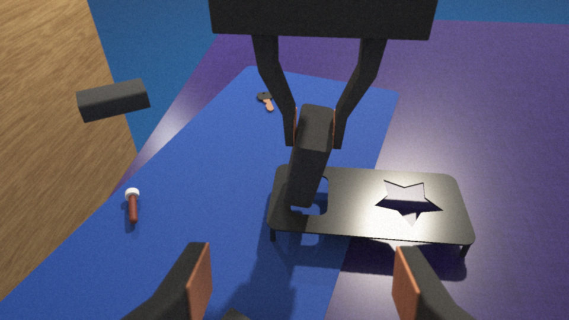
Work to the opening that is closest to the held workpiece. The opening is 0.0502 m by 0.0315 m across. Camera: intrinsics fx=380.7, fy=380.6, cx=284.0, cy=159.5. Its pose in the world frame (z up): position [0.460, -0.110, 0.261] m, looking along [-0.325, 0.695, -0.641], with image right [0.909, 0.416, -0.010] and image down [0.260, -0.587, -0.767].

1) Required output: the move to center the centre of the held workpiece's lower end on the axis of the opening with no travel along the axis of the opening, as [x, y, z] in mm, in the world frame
[10.1, 0.6, 0.0]
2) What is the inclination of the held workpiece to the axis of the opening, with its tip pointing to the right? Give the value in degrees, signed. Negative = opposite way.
-8
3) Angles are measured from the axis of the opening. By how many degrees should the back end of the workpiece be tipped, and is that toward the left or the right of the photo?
8°, toward the left.
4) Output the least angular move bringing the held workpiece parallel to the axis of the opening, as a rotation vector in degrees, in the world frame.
[-10, -13, 0]
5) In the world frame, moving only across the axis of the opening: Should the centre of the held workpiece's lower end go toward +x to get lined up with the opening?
Yes
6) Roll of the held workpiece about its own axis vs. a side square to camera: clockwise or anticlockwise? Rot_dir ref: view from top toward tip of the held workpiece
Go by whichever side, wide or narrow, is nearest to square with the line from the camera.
Anticlockwise
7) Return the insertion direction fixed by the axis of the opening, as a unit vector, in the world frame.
[0.00, 0.00, -1.00]
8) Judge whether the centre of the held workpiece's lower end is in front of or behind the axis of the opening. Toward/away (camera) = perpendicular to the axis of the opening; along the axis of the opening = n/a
Behind
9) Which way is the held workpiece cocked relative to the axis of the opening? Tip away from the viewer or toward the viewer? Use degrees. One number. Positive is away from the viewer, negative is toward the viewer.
14
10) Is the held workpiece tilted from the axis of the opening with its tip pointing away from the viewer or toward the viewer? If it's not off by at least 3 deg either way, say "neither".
Away
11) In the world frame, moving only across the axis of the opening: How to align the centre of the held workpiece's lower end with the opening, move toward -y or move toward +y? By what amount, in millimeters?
0.6 mm +y
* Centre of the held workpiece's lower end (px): (299, 185)
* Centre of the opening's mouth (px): (310, 193)
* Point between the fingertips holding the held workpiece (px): (313, 140)
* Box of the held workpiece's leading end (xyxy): [282, 163, 315, 209]
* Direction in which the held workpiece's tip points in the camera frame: [-0.12, 0.58, 0.80]
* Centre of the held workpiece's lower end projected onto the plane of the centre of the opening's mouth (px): (299, 190)
